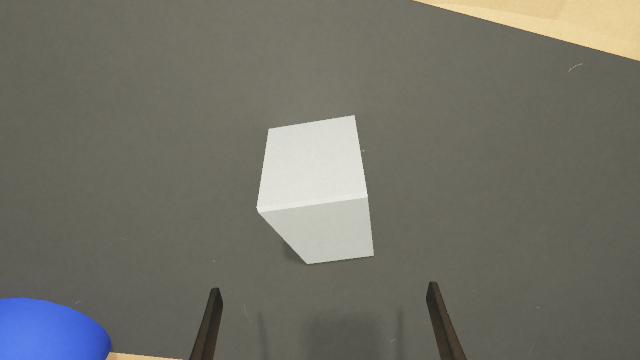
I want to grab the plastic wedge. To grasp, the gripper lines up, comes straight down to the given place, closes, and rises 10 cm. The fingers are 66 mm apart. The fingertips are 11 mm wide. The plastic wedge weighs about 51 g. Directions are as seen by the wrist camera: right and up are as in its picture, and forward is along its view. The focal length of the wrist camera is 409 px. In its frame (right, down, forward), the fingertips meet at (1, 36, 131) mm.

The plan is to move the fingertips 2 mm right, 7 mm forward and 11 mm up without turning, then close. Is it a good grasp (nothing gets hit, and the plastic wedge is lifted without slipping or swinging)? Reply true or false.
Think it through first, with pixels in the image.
Open fingertips: (232, 258) and (428, 252)
Their height above the table: 39 mm
Way in: clear.
Between the pads: nothing. They close 7 mm short of it.
Answer: false

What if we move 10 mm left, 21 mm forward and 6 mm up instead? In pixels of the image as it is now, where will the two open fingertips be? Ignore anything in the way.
(207, 262) and (384, 257)

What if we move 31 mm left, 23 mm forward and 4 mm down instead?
(153, 287) and (328, 282)

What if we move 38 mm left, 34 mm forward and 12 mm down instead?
(146, 301) and (309, 296)
